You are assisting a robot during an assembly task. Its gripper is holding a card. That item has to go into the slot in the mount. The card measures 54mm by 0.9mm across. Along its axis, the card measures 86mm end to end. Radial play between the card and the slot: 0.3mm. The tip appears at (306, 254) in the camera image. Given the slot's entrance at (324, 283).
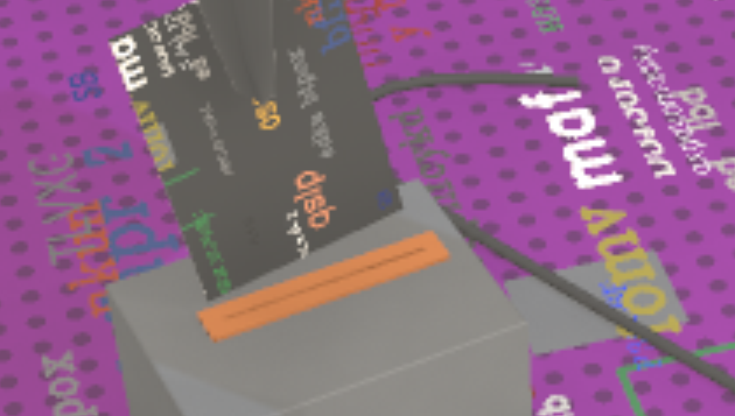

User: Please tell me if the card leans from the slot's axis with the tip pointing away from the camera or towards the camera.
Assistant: away
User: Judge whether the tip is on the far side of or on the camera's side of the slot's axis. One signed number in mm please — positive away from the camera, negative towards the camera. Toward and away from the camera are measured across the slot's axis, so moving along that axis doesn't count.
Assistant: 4.8
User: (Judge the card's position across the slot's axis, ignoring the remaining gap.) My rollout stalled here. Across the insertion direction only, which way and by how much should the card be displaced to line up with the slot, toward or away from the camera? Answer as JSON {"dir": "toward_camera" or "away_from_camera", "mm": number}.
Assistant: {"dir": "toward_camera", "mm": 4.8}
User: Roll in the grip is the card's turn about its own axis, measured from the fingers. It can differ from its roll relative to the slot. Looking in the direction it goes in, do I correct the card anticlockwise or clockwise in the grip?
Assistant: anticlockwise
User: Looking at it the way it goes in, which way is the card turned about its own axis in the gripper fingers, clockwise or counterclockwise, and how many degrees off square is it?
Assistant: 27° clockwise
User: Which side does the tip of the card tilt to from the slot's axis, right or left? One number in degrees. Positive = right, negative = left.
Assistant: 8
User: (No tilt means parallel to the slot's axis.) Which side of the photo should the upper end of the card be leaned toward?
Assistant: The right.
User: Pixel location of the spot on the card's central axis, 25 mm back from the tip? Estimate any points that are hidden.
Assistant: (282, 183)
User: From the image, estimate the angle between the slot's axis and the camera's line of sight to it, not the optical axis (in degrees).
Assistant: 48
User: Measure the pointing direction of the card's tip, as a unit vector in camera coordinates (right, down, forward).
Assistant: [0.13, 0.66, 0.74]
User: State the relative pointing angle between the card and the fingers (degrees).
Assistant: 9
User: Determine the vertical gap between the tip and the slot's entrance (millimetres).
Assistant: 6.0
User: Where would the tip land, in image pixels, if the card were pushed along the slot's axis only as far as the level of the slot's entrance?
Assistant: (308, 272)
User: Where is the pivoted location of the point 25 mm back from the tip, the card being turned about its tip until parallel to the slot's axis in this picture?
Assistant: (296, 177)
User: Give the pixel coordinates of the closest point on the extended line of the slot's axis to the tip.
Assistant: (322, 265)
